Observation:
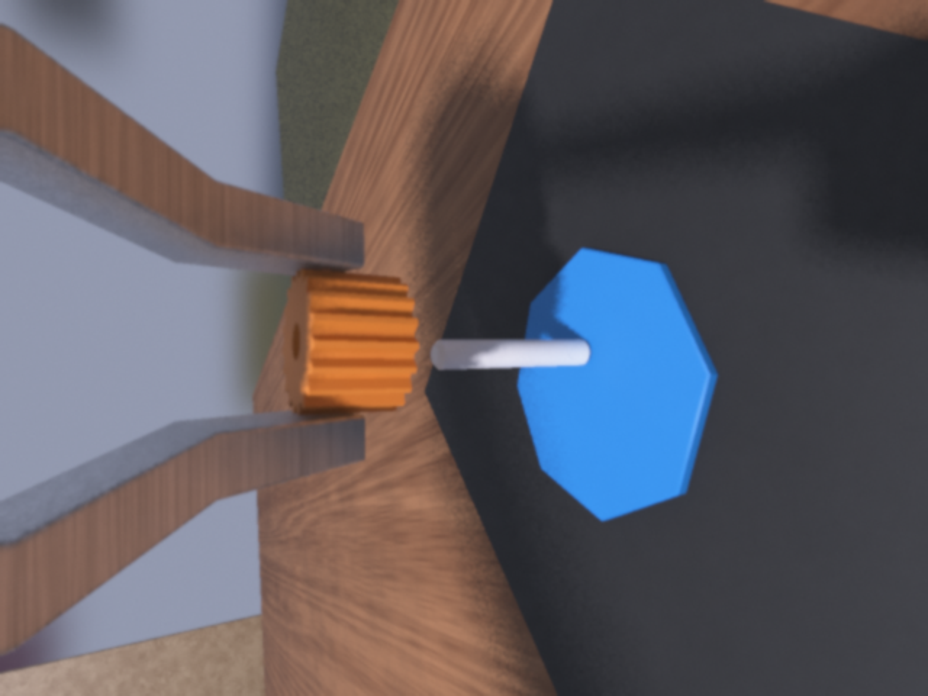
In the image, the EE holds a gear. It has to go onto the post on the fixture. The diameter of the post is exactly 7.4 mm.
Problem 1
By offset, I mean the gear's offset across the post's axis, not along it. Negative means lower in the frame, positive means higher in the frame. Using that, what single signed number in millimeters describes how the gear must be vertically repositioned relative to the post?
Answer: -3 mm
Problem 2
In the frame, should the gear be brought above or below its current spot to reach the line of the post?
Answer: Below
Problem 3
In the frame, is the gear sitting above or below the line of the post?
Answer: Above
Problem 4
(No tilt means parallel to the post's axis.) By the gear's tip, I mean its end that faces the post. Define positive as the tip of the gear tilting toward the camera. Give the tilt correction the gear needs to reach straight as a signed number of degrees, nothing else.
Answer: 2
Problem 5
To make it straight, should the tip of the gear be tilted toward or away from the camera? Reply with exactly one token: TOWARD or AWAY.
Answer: TOWARD
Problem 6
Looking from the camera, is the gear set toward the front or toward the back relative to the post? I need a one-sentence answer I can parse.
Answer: It is set toward the front.
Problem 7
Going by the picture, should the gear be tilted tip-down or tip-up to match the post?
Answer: tip-up
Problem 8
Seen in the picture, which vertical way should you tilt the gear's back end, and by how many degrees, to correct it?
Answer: Down, 2°
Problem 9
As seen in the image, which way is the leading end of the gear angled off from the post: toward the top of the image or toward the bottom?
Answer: bottom
